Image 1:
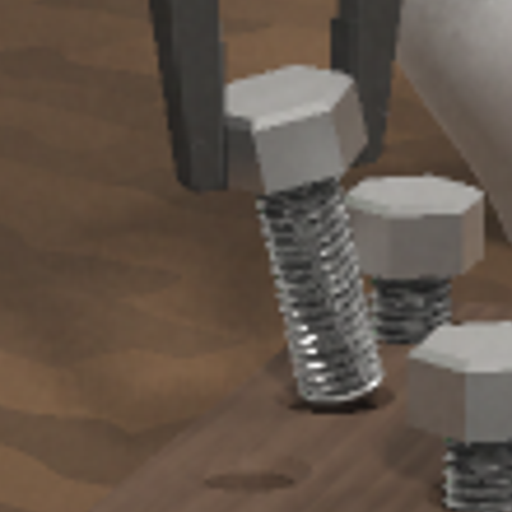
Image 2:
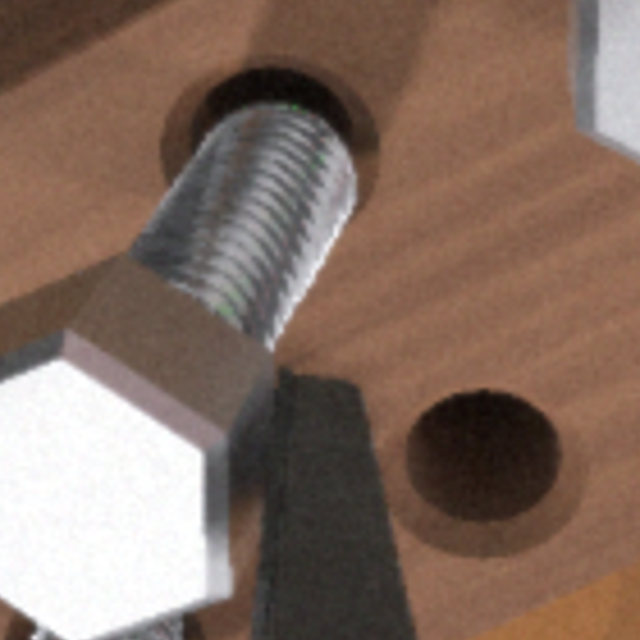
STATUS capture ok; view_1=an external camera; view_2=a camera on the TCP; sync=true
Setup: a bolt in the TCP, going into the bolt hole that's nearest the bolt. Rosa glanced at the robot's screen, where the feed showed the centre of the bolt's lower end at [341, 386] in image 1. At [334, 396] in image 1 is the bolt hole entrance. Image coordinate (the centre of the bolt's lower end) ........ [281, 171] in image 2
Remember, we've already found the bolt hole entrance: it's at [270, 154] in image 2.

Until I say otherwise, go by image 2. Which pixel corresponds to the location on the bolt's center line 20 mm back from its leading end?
[197, 302]
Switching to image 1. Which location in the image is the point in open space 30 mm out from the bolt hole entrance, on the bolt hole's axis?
[332, 184]
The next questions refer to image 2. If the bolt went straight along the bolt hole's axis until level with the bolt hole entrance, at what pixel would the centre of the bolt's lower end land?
[282, 162]
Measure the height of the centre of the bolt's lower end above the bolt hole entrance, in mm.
1.4
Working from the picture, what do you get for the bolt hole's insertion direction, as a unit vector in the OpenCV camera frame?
[0.02, -0.35, 0.94]
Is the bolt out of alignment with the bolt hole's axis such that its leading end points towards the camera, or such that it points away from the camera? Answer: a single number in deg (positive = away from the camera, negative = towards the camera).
1
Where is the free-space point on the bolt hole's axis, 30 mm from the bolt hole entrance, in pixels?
[243, 382]
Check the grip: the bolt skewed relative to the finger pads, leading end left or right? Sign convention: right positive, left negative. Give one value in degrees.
13
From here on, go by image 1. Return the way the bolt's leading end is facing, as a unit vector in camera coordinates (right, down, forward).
[0.22, 0.92, 0.34]
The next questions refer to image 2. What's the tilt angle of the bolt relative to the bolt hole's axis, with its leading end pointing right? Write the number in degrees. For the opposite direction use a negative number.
13
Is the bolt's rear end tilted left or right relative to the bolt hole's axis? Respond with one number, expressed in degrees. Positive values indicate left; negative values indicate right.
13
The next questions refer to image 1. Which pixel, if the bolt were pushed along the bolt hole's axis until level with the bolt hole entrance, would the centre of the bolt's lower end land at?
[342, 396]
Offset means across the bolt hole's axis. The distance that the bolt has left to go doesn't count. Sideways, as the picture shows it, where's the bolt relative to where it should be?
Too far right
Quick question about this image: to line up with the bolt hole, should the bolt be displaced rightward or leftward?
It should be displaced leftward.
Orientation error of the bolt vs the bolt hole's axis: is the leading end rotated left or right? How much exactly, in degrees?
11 deg right
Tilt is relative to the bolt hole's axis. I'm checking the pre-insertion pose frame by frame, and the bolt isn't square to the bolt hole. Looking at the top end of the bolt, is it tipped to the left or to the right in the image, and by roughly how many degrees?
To the left, about 11°
